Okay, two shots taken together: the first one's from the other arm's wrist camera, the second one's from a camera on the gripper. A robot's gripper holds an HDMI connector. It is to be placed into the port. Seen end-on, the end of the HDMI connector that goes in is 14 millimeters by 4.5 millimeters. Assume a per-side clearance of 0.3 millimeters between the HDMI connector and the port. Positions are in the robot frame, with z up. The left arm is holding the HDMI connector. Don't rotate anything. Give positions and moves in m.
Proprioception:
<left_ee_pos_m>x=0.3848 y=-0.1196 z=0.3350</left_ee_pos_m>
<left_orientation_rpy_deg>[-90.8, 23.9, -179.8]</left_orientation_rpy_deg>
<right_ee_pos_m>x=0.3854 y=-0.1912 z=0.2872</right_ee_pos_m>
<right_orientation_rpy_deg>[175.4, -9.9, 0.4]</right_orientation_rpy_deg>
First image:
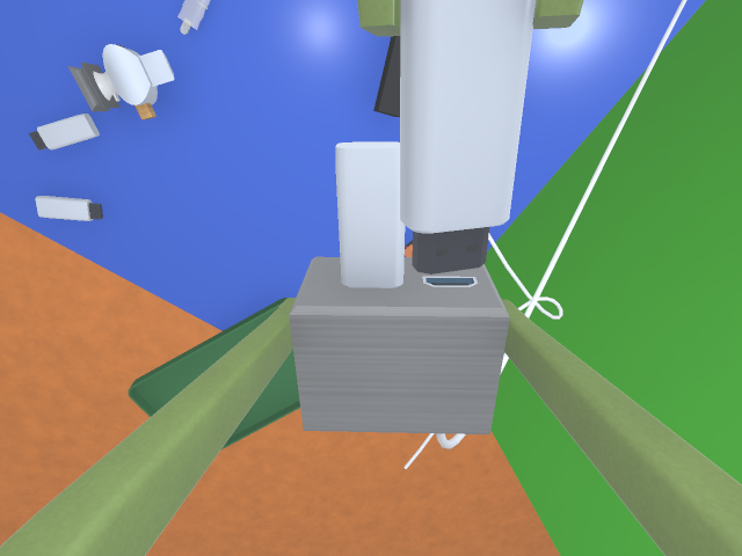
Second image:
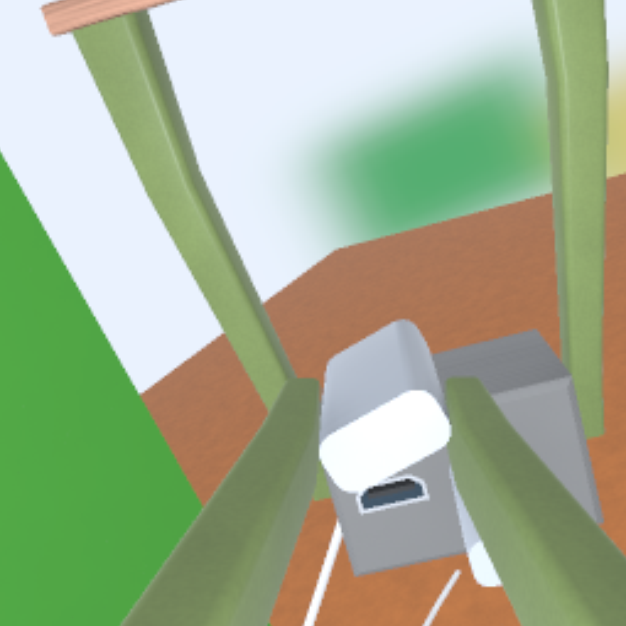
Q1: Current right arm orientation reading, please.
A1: [175.4, -9.9, 0.4]
